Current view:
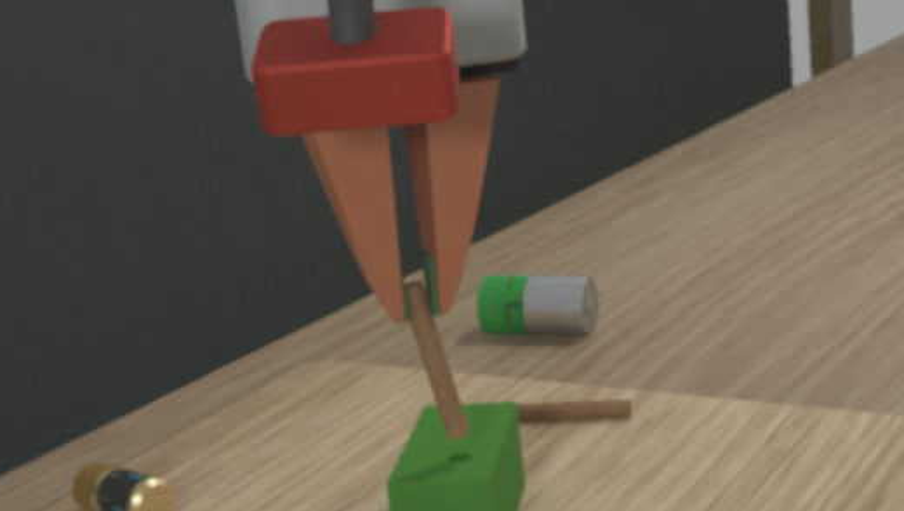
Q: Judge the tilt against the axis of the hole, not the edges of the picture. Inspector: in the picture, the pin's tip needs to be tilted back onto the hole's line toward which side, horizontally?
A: Left

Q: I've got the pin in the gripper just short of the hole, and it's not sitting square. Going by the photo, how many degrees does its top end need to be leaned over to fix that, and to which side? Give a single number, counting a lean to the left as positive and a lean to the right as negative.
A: -11°

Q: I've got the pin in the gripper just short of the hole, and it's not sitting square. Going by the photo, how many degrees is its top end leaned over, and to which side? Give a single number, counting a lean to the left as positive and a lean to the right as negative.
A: 11°

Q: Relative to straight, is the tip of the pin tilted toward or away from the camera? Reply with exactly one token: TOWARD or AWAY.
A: TOWARD

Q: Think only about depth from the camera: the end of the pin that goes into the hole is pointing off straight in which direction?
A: Toward the camera

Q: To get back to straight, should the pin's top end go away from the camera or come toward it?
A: Toward
